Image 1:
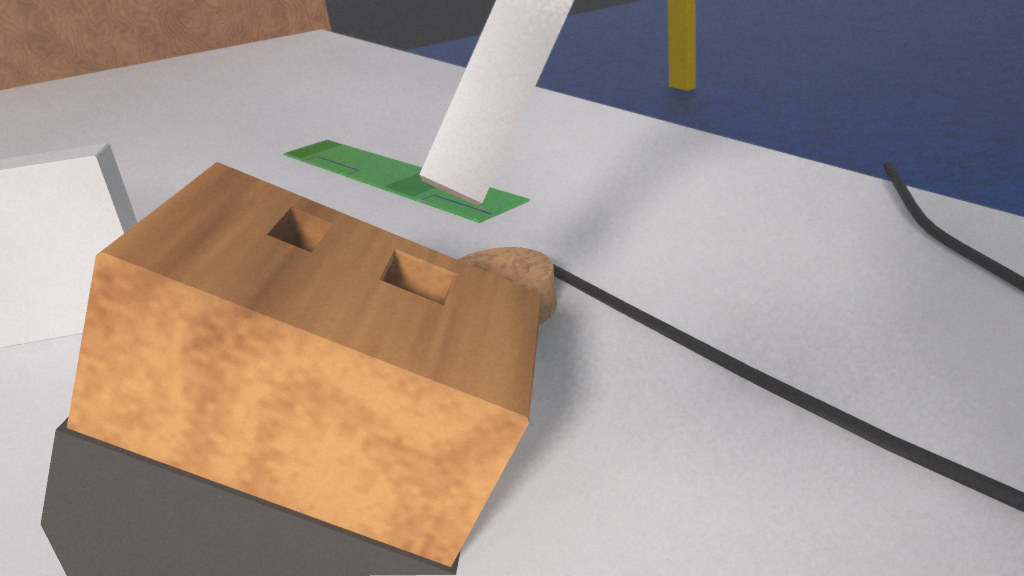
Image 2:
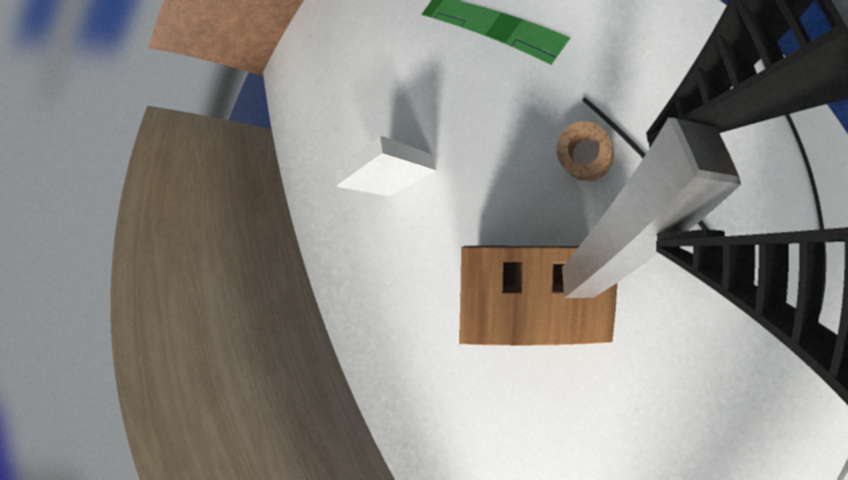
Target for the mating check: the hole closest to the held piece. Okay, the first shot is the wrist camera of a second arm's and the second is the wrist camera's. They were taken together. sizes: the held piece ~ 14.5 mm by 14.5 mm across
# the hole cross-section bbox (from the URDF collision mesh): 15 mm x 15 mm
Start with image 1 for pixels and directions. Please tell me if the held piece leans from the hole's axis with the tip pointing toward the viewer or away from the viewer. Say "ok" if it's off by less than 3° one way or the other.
toward
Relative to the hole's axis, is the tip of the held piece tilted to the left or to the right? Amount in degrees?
left, 2.0°
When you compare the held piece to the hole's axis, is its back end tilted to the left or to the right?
right
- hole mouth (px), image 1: (420, 276)
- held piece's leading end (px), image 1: (449, 192)
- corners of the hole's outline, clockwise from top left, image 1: (396, 250), (454, 274), (444, 304), (382, 279)
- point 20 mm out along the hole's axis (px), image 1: (449, 204)
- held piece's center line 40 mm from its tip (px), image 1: (525, 21)
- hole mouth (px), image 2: (566, 277)
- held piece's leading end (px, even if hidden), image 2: (577, 282)
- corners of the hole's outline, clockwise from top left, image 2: (553, 263), (580, 263), (579, 291), (552, 292)
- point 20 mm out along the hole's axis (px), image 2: (577, 281)
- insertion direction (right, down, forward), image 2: [0.20, 0.04, 0.98]
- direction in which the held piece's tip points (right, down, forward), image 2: [0.15, 0.39, 0.91]
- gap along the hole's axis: 22.8 mm
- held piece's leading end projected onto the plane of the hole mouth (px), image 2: (565, 278)
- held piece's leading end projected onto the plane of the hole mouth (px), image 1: (416, 275)
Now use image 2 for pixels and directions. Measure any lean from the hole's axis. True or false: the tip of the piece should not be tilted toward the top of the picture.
False
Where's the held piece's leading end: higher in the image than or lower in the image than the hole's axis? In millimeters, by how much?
lower, 0.6 mm
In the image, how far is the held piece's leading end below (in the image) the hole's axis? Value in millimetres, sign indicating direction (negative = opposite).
0.6
